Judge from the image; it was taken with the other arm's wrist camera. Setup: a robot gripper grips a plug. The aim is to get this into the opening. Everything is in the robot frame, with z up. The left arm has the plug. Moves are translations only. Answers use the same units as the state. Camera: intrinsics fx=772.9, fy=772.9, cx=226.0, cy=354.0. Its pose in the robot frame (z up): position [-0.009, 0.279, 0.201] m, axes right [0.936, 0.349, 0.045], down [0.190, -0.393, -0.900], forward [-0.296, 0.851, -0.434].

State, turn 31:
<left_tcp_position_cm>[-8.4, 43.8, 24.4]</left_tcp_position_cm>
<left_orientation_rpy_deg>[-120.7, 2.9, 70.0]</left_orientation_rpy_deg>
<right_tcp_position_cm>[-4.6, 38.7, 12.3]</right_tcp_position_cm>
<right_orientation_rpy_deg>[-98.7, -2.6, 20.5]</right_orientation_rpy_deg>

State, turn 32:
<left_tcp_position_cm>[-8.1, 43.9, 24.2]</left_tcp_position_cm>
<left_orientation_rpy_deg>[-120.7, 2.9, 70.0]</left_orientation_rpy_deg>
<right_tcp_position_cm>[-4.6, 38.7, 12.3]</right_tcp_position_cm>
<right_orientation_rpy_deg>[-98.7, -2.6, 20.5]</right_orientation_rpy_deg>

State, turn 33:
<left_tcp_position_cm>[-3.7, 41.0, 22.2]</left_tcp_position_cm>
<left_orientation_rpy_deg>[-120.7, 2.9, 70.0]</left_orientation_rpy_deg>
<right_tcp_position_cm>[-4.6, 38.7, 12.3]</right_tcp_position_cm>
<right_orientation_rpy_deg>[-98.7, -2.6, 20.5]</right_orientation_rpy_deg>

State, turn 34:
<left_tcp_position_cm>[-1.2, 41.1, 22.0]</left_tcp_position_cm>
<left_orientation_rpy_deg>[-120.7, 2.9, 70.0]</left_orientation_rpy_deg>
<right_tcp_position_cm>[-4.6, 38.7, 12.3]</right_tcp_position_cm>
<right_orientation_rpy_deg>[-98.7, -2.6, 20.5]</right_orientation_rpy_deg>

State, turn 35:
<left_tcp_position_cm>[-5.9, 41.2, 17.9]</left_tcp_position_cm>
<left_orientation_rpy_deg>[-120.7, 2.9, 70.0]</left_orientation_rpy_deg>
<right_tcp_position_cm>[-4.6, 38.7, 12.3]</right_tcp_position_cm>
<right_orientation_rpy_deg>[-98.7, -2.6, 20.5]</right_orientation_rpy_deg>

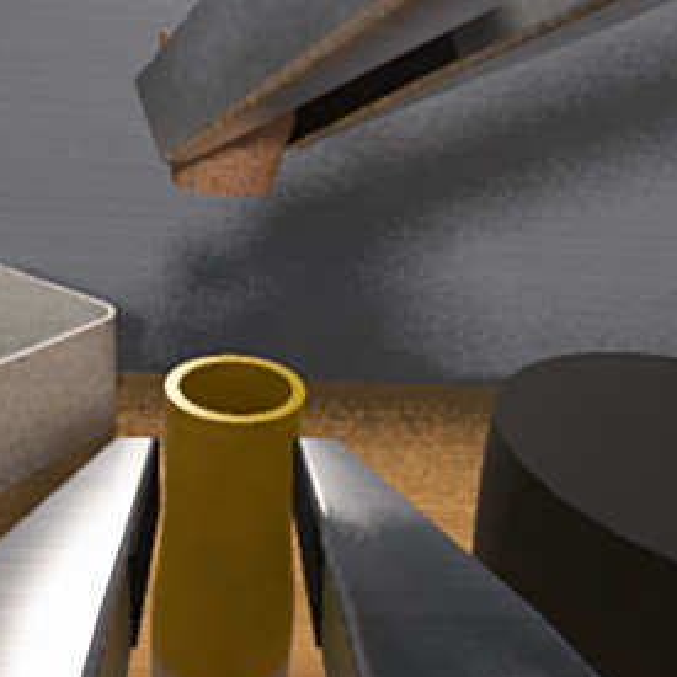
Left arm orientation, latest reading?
[-120.7, 2.9, 70.0]
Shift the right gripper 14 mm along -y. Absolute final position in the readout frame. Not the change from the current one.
[-4.6, 37.3, 12.3]
